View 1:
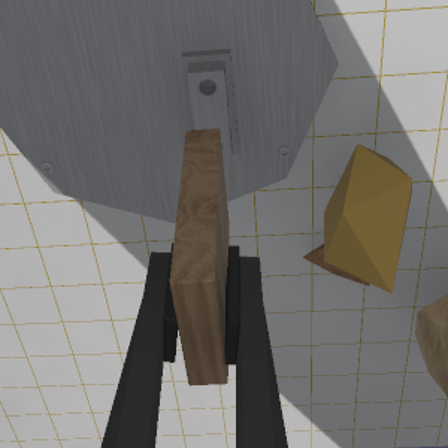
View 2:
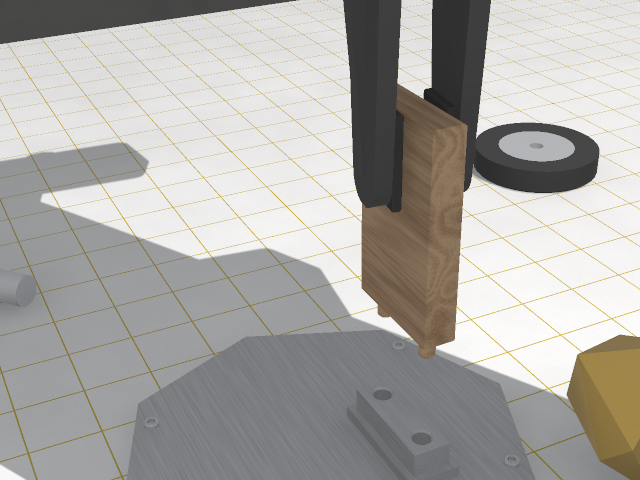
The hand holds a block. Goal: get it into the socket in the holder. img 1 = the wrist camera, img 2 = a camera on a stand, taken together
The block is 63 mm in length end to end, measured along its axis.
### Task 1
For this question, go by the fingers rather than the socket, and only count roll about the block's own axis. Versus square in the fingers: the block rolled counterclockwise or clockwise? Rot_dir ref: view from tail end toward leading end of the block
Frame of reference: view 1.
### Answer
counterclockwise

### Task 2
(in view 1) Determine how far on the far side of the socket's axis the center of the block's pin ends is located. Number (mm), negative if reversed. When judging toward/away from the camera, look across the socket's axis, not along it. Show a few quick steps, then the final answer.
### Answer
View 1: leading end at [209, 166], socket at [210, 118]
View 2: leading end at [405, 334], socket at [401, 414]
Let g be the gap along the axis, d the offset away from view 1's camera, and s the offset to the right in view 1
s ≈ 0.3 mm
In view 1 it looks 13.1 mm out along the axis: 0.5 g + 0.87 d = 13.1
In view 2 it looks 20.4 mm out along the axis: 0.78 g - 0.58 d + 0.25 s = 20.4
Solving: g = 26.1 mm, d = 0.1 mm
So: 0.1

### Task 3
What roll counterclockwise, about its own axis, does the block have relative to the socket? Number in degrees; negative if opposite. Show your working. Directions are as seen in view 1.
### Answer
Across its leading end, its midline runs from [202, 167] to [217, 166]
Matched to the socket, that would run from [202, 167] to [217, 166]
So it's rolled about 0°
So: 0

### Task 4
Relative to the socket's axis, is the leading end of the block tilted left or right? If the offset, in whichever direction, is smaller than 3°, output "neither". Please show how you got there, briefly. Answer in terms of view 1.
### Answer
Leading end at [209, 166]
50 mm back along its center line: [203, 293]
If it were straight, that would be at [203, 293]
The difference has a component of 0.1 px left
At about 4.56 px/mm, that's 0.1 / 4.56 = 0.0 mm
Its tail end leans asin(0.0 / 50) = 0° that way
So: neither
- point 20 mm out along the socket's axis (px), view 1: [209, 154]
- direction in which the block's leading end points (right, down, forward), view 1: [0.01, -0.62, 0.78]
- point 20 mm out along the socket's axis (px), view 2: [403, 354]
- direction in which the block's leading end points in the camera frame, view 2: [0.02, 0.87, 0.48]
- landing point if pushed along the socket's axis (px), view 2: [402, 414]
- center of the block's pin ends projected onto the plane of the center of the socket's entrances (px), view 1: [212, 119]
